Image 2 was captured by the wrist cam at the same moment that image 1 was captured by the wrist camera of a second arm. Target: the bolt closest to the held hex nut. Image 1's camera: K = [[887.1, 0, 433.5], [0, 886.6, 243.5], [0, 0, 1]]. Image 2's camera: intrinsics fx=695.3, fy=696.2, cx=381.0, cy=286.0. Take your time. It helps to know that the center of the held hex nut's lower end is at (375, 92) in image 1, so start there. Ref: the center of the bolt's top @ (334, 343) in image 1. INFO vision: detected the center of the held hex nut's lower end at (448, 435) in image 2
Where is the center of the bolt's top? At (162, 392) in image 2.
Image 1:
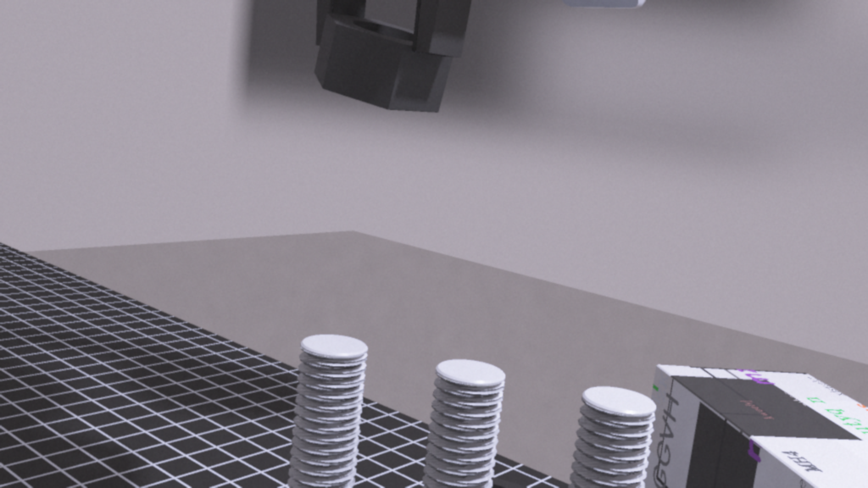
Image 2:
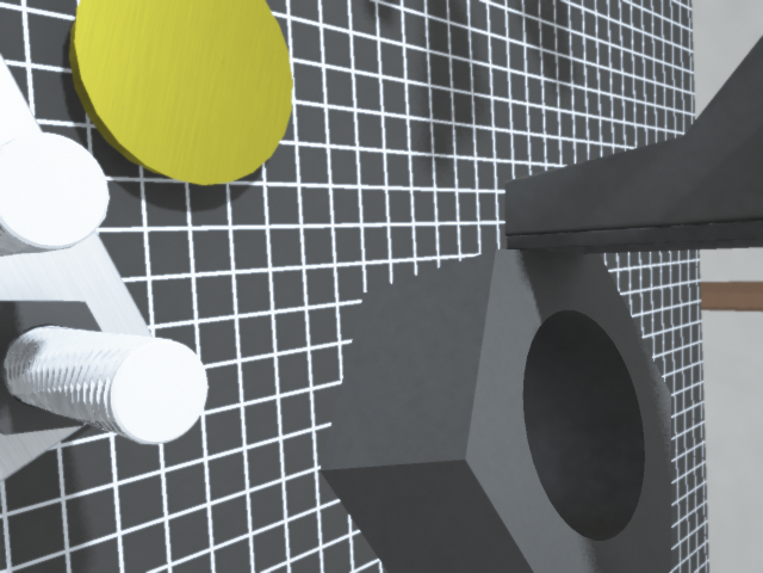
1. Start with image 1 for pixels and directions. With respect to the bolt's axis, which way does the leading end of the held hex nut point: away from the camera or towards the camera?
away
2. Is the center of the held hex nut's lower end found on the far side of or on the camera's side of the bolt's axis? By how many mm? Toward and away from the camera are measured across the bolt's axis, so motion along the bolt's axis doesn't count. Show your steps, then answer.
Image 1: leading end at (375, 92), bolt at (334, 343)
Image 2: leading end at (448, 435), bolt at (162, 392)
Let g be the gap along the axis, d the offset away from image 1's camera, and s the offset to the right in image 1
s ≈ 5.6 mm
In image 1 it looks 82.5 mm out along the axis: 0.96 g + 0.29 d = 82.5
In image 2 it looks -2.7 mm across the axis (down is positive): 0.92 d - 0.39 s = -2.7
Solving: g = 86.1 mm, d = -0.6 mm
So: camera's side, 0.6 mm
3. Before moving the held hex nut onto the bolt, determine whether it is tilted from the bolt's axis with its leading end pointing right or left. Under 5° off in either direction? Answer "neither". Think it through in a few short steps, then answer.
Leading end at (375, 92)
20 mm back along its center line: (389, 32)
If it were straight, that would be at (381, 30)
The difference has a component of 8.4 px right
At about 3.11 px/mm, that's 8.4 / 3.11 = 2.7 mm
Its rear end leans asin(2.7 / 20) = 8° that way, so its leading end points left
So: left
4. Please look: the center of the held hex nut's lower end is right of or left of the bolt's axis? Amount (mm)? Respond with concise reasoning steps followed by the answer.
Leading end at (375, 92), bolt at (334, 343)
Gap along the axis ≈ 86.3 mm
Pushed straight on, it lands at (350, 345)
Its miss has a component of 16.5 px right
Scale that way ≈ 2.92 px/mm
Offset = 16.5 / 2.92 = 5.7 mm
So: right, 5.7 mm
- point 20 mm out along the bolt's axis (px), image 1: (339, 287)
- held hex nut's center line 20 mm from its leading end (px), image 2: (586, 420)
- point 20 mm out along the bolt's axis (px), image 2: (209, 402)
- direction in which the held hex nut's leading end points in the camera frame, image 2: [-0.69, 0.23, 0.68]
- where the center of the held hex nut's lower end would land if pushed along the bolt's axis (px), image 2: (146, 375)
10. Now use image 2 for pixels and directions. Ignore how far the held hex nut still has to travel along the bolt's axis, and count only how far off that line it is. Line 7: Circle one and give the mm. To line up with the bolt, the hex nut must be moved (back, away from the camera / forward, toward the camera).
Back, away from the camera, 4.9 mm
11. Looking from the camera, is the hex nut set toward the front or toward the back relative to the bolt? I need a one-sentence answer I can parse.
It is set toward the front.
